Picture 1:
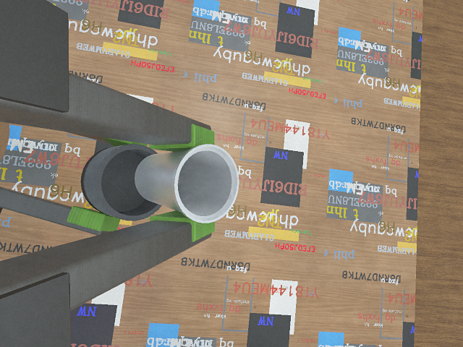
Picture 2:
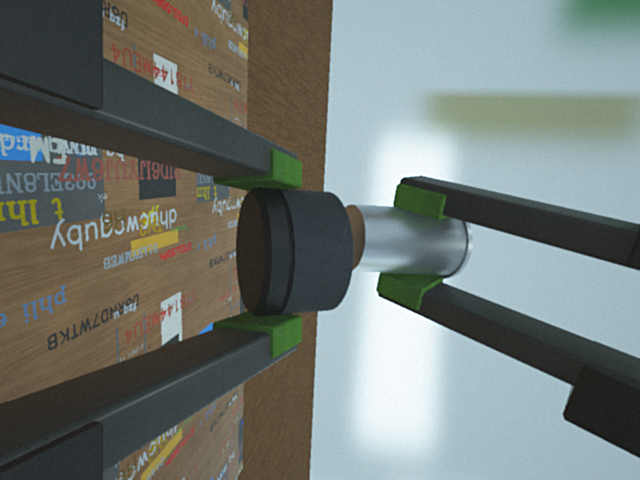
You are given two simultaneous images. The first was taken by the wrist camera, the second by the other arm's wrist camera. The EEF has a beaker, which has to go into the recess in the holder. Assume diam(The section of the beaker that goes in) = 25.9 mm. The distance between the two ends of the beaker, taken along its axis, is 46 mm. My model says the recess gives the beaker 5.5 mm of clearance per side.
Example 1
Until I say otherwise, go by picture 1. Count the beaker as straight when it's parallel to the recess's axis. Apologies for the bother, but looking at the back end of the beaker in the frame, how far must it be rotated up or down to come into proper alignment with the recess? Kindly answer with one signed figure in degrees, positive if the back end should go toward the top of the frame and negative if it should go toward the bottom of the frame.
+2°
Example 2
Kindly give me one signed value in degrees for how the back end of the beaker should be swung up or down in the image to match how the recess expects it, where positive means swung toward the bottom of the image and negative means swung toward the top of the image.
-2°
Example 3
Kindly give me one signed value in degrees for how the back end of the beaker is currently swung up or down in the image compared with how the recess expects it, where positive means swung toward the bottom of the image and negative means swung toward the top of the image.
+2°
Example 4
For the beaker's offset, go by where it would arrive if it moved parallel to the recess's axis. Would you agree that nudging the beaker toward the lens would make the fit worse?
No
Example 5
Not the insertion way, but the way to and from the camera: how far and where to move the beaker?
6.4 mm closer to the camera
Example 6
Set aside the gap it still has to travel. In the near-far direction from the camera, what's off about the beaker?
It's too far from the camera.
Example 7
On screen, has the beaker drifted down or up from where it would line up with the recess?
Up
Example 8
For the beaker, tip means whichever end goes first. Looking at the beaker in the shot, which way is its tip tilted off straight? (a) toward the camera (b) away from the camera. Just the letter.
b
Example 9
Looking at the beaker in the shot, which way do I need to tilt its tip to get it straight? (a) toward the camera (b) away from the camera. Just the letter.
a
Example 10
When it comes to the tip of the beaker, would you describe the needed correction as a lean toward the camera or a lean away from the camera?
Toward
